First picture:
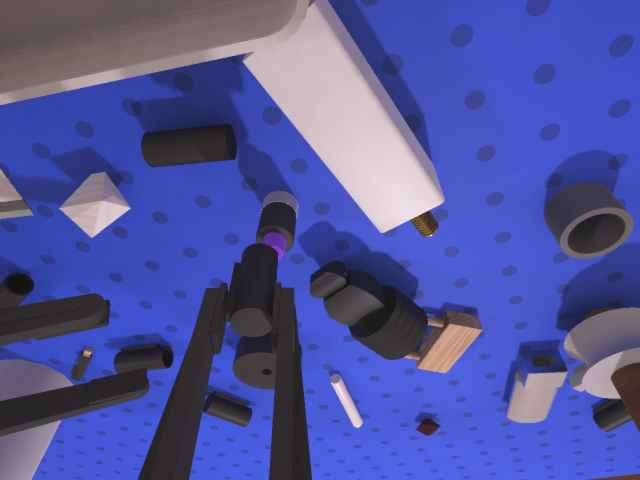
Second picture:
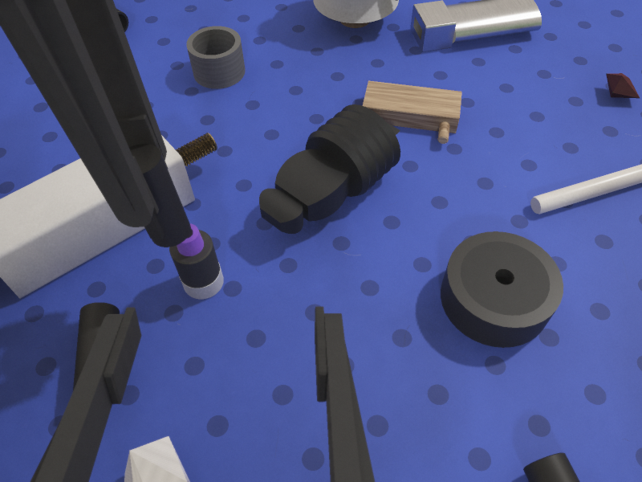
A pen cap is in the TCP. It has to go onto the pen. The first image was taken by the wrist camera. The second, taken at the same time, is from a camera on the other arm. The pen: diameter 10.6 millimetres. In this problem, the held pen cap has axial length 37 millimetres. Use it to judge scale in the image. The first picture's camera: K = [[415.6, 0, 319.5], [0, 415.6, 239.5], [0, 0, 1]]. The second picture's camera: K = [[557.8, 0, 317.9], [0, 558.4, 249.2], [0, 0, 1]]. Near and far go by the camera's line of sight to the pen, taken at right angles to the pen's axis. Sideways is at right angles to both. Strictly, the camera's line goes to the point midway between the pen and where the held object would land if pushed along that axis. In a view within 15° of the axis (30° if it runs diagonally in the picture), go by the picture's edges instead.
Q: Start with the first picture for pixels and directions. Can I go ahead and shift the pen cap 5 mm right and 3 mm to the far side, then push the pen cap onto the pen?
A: Not yet. Swing the pen cap's rear end 3° left and 5° to the far side, pivoting on its leading end. Then make that move, and guide it straight on.

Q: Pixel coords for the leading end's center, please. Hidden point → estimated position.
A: (260, 256)

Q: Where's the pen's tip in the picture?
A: (271, 262)

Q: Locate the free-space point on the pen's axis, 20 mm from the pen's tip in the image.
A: (264, 297)

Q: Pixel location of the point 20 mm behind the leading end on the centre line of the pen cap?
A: (256, 289)

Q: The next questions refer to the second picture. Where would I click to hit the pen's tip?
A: (183, 224)

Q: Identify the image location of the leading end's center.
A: (171, 232)

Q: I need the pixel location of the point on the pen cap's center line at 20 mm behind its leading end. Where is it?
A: (154, 195)

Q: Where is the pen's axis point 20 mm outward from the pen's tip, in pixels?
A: (171, 189)

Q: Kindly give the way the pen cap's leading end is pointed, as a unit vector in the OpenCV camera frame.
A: [0.09, 0.62, 0.78]

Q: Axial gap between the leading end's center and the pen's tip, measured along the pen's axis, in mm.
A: 1 mm

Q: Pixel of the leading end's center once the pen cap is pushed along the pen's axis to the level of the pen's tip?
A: (171, 233)

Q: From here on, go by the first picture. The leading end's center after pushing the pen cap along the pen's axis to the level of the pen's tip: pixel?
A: (260, 255)
